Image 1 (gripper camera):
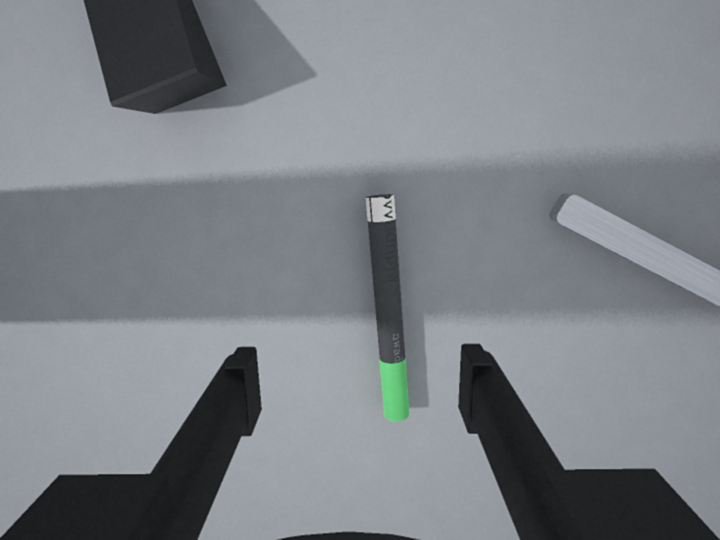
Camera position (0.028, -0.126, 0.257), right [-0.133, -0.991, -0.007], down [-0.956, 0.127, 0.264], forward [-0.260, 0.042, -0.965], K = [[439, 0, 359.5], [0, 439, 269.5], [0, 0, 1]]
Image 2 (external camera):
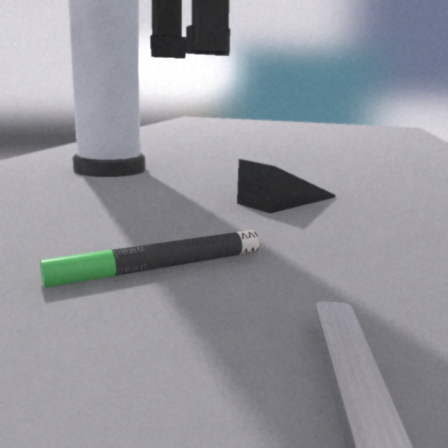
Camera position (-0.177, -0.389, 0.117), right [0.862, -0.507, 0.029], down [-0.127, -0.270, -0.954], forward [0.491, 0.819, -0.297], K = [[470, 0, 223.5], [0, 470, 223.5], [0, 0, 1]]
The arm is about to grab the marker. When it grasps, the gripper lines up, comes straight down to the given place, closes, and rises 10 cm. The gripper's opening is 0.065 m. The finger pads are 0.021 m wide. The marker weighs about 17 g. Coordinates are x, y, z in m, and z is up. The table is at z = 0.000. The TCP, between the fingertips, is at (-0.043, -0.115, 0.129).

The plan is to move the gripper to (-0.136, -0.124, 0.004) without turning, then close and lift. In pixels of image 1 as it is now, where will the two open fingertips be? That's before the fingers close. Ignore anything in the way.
(343, 408) and (442, 407)

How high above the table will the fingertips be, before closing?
0.004 m

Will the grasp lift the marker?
Yes

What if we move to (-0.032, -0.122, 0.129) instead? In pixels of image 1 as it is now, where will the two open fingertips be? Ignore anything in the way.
(273, 345) and (477, 342)

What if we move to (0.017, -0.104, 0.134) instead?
(174, 200) and (407, 196)

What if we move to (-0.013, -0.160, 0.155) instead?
(389, 302) and (655, 298)

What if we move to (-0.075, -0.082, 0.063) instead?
(235, 377) and (367, 375)

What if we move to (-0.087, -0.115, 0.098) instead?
(296, 436) and (451, 434)

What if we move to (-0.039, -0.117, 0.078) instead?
(288, 311) and (438, 309)
